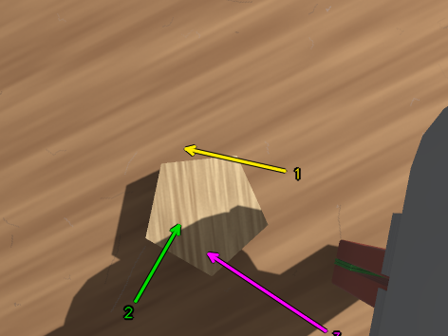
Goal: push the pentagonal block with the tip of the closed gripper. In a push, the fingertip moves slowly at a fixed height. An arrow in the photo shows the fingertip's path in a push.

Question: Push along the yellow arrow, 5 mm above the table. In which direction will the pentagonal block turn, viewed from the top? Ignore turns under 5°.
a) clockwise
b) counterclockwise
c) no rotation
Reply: b
